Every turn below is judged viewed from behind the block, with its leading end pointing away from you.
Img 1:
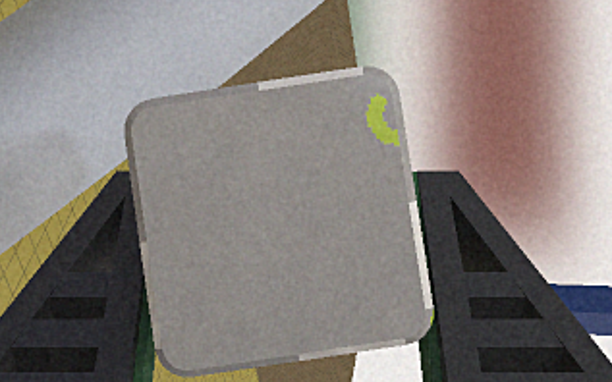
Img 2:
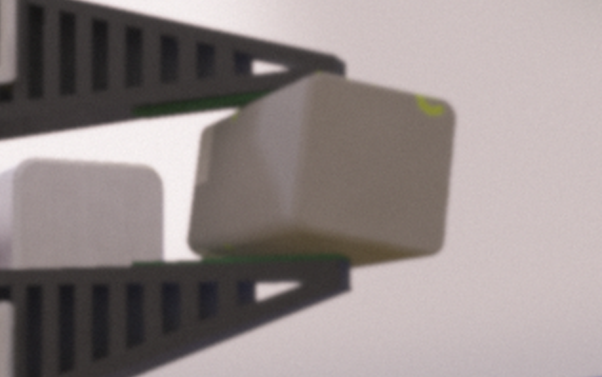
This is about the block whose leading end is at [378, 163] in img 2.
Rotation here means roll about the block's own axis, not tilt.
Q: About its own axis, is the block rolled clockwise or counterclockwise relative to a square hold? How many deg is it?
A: 9° counterclockwise
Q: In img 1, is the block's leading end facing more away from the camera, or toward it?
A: Away
